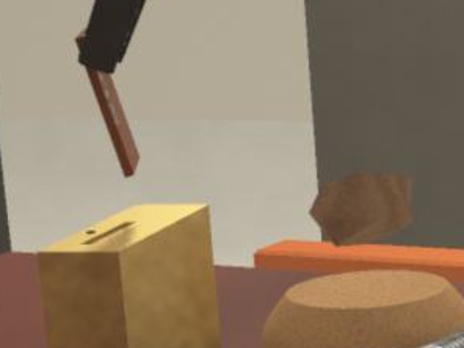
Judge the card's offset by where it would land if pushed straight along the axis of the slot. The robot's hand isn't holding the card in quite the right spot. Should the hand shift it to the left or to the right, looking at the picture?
It should shift it to the left.
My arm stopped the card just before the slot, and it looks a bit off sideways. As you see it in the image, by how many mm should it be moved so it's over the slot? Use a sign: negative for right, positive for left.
+6.7 mm
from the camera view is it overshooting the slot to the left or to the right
to the right
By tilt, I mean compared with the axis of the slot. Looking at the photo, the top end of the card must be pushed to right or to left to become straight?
right
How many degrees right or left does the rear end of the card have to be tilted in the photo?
14° right.
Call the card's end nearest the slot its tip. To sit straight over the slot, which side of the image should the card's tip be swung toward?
Left
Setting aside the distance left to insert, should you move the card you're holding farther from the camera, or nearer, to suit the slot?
Nearer
